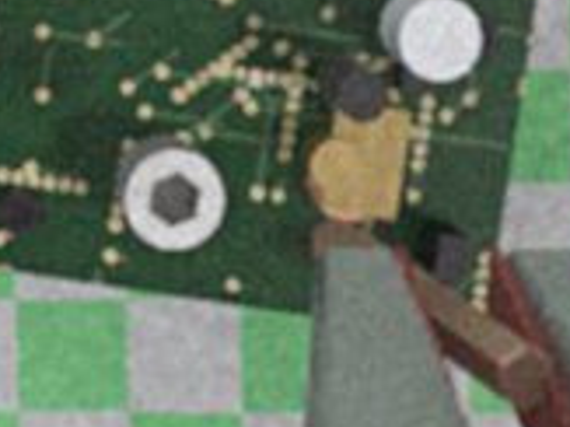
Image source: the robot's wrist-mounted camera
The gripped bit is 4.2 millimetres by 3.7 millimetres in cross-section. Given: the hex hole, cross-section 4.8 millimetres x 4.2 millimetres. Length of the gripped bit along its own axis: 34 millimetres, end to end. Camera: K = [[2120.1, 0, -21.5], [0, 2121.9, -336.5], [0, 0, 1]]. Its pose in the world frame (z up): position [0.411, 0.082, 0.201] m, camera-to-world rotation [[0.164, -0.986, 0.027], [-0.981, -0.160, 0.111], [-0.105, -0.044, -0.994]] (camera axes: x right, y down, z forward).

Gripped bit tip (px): x=334, y=242
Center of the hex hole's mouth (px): x=174, y=199
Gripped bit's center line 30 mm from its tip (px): x=501, y=360
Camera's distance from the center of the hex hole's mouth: 18.3 cm
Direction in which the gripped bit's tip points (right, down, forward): [-0.19, 0.02, 0.98]
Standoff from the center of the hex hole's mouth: 13.8 mm
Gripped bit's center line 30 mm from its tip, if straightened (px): x=446, y=364
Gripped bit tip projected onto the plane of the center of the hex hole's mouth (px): x=295, y=200

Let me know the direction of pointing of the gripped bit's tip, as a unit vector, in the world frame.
[-0.02, 0.29, -0.96]

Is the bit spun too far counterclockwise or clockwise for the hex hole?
Counterclockwise

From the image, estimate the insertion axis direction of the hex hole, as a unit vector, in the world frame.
[0.00, 0.17, -0.98]

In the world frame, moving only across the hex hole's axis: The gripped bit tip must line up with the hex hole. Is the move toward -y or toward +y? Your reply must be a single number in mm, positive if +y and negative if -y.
9.9

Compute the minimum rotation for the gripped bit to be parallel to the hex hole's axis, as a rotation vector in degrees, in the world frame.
[-7, -1, 0]

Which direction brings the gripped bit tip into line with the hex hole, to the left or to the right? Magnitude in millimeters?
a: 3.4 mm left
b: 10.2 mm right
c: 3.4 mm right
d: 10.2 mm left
d

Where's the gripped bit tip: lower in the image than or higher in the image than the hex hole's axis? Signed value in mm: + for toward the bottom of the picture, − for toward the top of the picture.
0.2

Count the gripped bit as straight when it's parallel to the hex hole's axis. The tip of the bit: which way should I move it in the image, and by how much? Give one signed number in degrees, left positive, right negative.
-7°

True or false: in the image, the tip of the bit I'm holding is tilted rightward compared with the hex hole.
False
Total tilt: 7°
